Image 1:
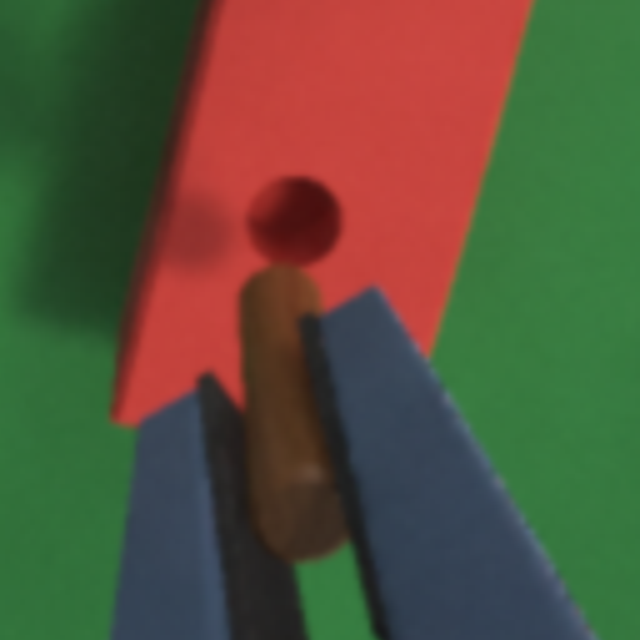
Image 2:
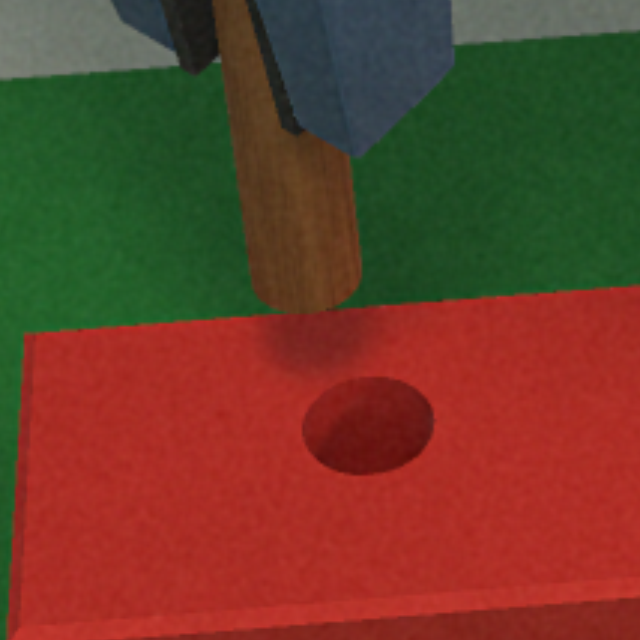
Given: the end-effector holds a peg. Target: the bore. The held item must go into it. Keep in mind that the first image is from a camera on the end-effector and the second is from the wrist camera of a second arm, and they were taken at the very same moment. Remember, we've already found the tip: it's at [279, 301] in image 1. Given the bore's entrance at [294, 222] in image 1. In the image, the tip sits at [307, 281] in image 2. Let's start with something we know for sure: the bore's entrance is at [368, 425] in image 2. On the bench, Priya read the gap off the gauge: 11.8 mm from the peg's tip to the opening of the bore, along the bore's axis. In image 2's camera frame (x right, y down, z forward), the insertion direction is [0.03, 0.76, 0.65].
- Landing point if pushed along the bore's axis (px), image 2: [324, 414]
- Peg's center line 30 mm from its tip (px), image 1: [299, 477]
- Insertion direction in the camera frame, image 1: [0.07, -0.23, 0.97]
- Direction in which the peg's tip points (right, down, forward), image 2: [0.03, 0.76, 0.65]
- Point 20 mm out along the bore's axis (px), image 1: [308, 312]
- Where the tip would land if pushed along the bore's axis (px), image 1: [273, 249]
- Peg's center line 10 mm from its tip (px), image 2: [292, 162]
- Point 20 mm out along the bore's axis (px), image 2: [341, 194]

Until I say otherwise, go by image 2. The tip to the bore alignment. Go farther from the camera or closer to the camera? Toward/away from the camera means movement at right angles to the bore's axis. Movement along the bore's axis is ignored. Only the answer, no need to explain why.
Closer
